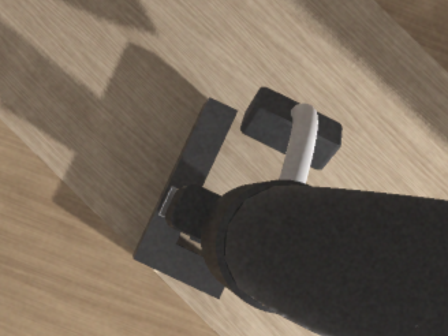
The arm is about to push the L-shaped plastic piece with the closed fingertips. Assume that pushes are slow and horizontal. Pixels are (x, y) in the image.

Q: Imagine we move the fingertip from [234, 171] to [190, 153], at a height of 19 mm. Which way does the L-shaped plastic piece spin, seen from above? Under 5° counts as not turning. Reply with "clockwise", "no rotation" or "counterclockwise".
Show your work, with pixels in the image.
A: In the image, it goes mostly left.
The center of mass is at [186, 207].
The push's line passes above the center of mass.
Pushing left, above the center of mass, turns it counterclockwise.
Answer: counterclockwise
